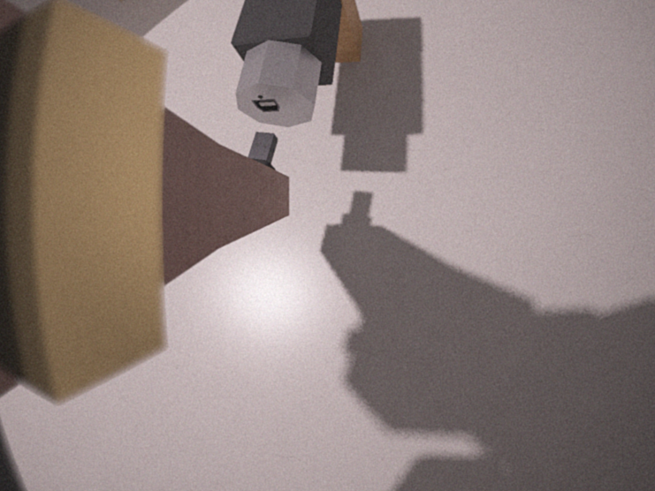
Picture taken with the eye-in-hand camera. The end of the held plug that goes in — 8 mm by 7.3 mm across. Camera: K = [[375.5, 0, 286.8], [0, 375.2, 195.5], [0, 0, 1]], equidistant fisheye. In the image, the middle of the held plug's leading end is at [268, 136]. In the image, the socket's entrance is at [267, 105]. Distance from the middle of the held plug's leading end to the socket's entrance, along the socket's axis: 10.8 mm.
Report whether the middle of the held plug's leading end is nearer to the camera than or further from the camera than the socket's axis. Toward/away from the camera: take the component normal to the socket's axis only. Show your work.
Leading end at [268, 136], socket at [267, 105]
Gap along the axis ≈ 10.8 mm
Pushed straight in, it lands at [273, 113]
Its miss has a component of 6.0 px further from the camera
Scale that way ≈ 1.23 px/mm
Offset = 6.0 / 1.23 = 4.9 mm
=> further

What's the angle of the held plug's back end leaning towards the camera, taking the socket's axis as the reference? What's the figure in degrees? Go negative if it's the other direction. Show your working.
Leading end at [268, 136]
10 mm back along its center line: [261, 159]
If it were straight, that would be at [263, 159]
The difference has a component of 0.4 px further from the camera
At about 0.97 px/mm, that's 0.4 / 0.97 = 0.4 mm
Its back end leans asin(0.4 / 10) = 2° that way, so its leading end points nearer to the camera
=> -2

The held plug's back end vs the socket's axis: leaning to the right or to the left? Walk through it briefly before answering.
Leading end at [268, 136]
10 mm back along its center line: [261, 159]
If it were straight, that would be at [263, 159]
The difference has a component of 2.4 px to the left
At about 2.61 px/mm, that's 2.4 / 2.61 = 0.9 mm
Its back end leans asin(0.9 / 10) = 5° that way, so its leading end points to the right
=> left

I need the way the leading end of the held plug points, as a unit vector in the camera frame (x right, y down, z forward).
[0.25, -0.93, 0.26]

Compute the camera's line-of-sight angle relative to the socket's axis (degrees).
60

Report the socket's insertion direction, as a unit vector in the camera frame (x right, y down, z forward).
[0.16, -0.94, 0.29]
